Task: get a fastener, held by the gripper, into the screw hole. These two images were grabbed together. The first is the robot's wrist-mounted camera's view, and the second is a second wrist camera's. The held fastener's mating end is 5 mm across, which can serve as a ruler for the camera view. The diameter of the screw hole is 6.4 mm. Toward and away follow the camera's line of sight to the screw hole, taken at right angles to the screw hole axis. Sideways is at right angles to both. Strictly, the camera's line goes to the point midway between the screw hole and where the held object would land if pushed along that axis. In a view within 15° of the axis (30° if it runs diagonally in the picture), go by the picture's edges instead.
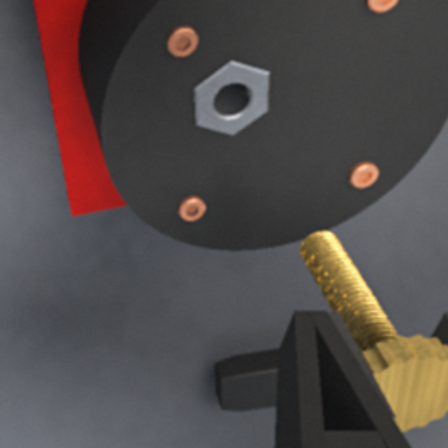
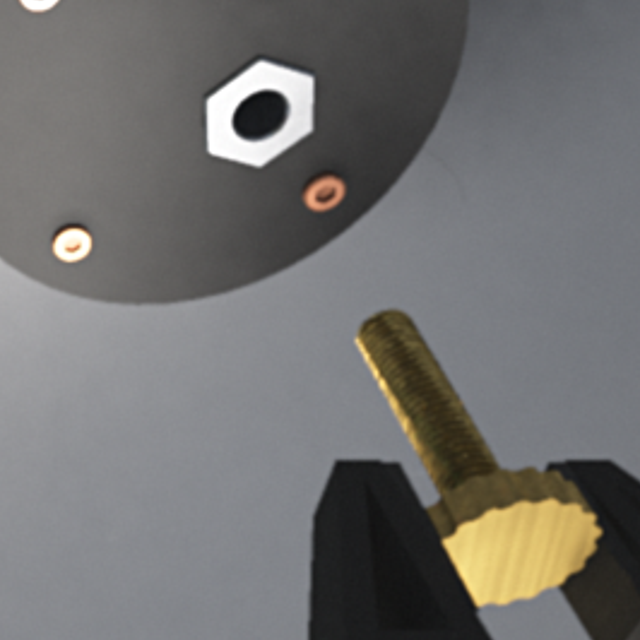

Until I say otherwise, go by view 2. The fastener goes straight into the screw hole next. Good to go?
Yes. It's lined up and straight, so guide it straight in.
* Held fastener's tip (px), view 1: (317, 245)
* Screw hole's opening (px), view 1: (232, 100)
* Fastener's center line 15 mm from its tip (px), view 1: (362, 319)
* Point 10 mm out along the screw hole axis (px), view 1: (249, 128)
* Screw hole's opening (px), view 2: (260, 115)
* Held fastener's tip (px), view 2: (383, 329)
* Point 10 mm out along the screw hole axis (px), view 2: (284, 157)
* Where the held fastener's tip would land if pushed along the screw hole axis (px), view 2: (261, 113)
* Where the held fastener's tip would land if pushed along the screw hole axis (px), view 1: (232, 102)
